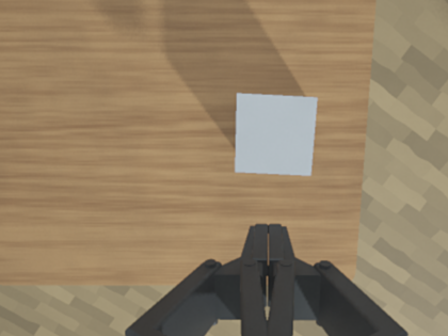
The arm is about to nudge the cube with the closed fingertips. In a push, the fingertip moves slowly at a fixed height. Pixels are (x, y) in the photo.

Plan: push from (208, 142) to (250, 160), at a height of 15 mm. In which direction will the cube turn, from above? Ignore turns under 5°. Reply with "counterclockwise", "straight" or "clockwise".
counterclockwise
